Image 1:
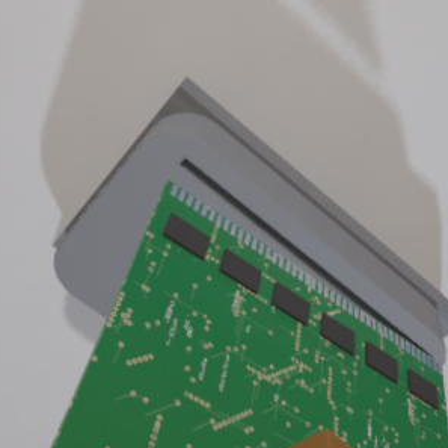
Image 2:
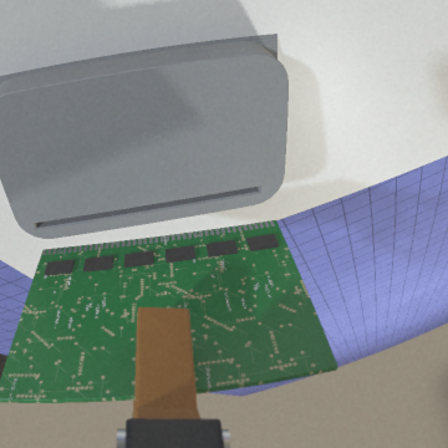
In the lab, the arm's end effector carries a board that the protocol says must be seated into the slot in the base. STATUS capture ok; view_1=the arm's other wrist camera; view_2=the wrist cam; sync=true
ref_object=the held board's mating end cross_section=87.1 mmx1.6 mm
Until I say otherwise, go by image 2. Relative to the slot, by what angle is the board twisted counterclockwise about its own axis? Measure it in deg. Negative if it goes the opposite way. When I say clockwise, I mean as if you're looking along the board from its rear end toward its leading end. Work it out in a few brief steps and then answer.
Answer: Across its leading end, its midline runs from (48, 250) to (270, 222)
Matched to the slot, that would run from (48, 248) to (270, 224)
So it's rolled about 1° counterclockwise
=> 1
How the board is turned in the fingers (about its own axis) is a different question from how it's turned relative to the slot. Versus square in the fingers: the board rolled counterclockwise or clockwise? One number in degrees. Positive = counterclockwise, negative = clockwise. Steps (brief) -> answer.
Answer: Across its leading end, its midline runs from (48, 250) to (270, 222)
Square in the fingers, that would run from (45, 230) to (268, 242)
So it's rolled about 12° counterclockwise
=> 12
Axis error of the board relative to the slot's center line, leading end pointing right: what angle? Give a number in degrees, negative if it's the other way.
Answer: 5
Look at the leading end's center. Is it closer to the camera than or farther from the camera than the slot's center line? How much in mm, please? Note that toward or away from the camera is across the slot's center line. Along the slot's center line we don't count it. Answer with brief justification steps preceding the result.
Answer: Image 2: leading end at (158, 237), slot at (148, 208)
Image 1: leading end at (316, 282), slot at (313, 267)
Let g be the gap along the axis, d the offset away from image 2's camera, and s the offset to the right in image 2
s ≈ 1.7 mm
In image 2 it looks 11.0 mm out along the axis: 0.63 g + 0.78 d - 0.01 s = 11.0
In image 1 it looks 3.5 mm out along the axis: 0.55 g - 0.66 d - 0.51 s = 3.5
Solving: g = 12.6 mm, d = 3.9 mm
=> 3.9 mm farther
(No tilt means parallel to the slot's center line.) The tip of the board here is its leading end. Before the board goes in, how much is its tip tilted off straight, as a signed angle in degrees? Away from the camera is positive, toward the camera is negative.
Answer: +9°
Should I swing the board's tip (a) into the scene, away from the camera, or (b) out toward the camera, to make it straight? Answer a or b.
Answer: b
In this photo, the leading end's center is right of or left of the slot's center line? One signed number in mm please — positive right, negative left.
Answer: 1.7
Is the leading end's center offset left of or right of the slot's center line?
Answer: right
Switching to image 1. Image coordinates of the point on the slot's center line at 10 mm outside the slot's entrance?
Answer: (311, 289)
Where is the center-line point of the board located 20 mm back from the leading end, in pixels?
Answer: (310, 346)
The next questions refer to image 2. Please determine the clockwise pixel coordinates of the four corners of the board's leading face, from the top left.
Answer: (48, 248), (270, 220), (270, 224), (49, 251)
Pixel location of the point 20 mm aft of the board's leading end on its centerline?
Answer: (158, 272)
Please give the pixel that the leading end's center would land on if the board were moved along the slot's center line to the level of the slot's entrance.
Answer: (153, 215)
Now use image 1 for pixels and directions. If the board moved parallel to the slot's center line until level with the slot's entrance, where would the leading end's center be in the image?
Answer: (318, 254)
